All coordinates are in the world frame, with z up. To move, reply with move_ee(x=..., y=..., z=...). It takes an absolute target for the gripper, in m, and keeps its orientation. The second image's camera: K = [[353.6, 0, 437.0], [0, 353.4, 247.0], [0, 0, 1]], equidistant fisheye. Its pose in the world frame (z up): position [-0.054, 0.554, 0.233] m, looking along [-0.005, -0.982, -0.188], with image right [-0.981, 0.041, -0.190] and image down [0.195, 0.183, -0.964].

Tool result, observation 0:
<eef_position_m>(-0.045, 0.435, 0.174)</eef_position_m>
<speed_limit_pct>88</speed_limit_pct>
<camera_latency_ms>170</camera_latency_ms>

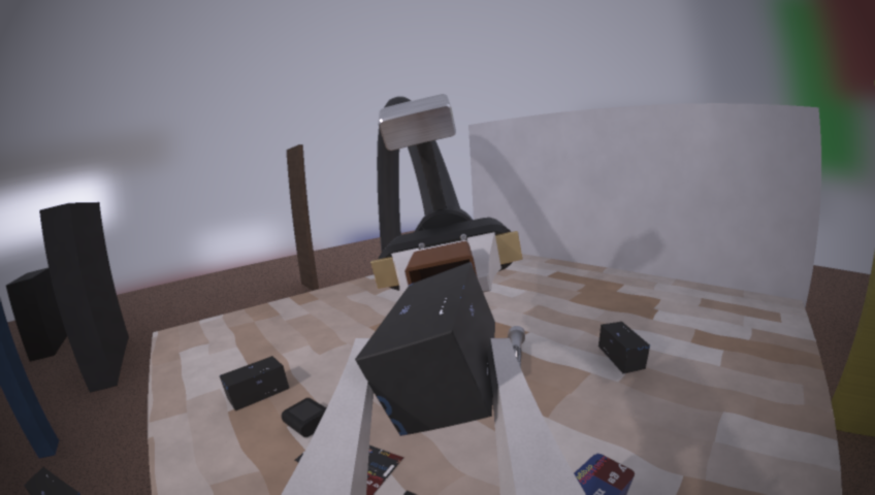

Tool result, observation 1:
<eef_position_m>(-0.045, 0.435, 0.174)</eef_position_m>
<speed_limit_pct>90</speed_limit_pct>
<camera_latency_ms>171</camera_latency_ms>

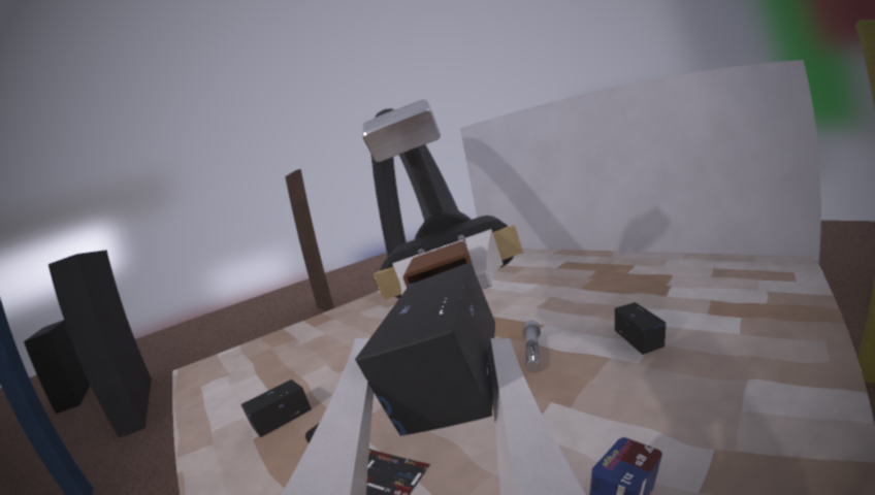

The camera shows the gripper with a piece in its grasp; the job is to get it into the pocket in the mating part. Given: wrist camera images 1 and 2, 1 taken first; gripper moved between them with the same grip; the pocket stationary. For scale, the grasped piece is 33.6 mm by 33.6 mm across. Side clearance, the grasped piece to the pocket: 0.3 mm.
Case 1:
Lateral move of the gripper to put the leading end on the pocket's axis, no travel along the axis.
move_ee(x=-0.041, y=0.435, z=0.172)
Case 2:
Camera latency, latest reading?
171 ms
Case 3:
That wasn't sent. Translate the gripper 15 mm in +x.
move_ee(x=-0.030, y=0.435, z=0.174)
